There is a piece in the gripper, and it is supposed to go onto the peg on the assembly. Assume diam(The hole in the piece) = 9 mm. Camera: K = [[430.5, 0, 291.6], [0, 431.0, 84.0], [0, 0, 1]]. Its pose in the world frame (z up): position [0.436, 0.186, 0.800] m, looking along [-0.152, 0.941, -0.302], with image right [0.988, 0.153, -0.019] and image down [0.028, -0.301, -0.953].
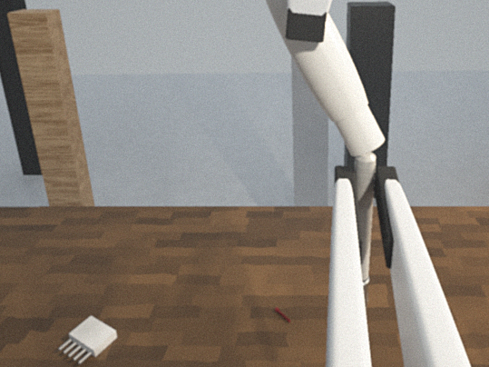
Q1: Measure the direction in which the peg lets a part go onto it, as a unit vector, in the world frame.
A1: [-0.02, 0.05, -1.00]
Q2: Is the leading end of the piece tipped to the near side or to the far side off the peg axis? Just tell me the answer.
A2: Near side
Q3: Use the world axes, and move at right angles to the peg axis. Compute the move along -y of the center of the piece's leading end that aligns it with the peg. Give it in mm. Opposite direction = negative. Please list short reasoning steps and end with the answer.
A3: Move right ≈ -0.7 mm, along [1.00, -0.03, -0.02]
Move to the far side ≈ 4.5 mm, along [0.03, 1.00, 0.05]
y: -0.7 × -0.03 + 4.5 × 1.0 = 4.5 mm
Final answer: -4.5
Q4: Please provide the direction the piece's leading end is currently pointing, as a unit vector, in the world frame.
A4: [0.47, -0.11, -0.88]
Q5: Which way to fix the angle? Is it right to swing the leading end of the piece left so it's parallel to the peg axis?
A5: Yes
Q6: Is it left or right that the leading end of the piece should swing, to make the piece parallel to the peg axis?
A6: Left
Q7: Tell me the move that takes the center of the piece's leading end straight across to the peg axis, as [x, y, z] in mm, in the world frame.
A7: [-0.5, 4.5, 0.2]
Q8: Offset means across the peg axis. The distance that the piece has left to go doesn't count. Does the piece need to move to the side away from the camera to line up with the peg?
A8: Yes
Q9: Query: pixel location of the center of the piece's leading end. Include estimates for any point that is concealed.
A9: [367, 147]
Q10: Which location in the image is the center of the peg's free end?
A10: [365, 153]
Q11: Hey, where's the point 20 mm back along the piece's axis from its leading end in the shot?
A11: [345, 103]
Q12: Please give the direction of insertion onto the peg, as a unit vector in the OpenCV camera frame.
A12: [0.01, 0.94, 0.35]
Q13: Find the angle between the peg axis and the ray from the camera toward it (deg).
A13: 61
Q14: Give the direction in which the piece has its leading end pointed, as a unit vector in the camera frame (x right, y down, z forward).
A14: [0.47, 0.88, 0.09]
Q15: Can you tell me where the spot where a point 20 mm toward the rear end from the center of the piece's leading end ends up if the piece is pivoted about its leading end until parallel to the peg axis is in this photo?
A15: [370, 100]
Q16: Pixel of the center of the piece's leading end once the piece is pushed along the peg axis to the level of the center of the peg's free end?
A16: [367, 159]
